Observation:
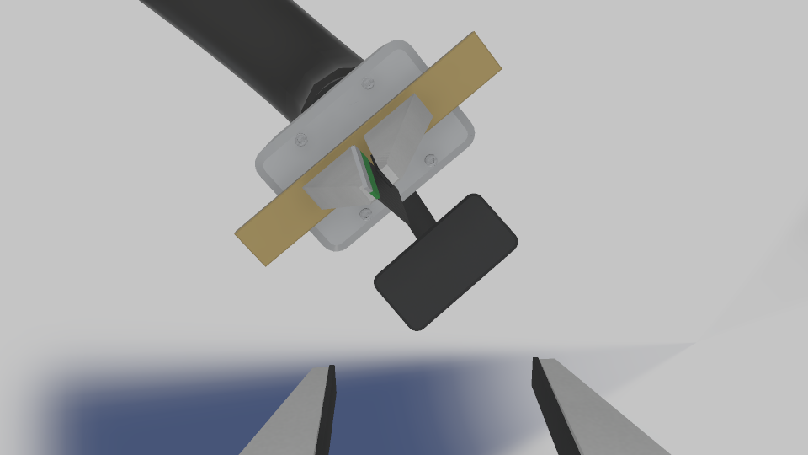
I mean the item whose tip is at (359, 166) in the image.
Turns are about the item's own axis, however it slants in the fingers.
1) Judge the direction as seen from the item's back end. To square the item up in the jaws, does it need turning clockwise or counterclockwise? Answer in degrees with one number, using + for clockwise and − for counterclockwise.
18
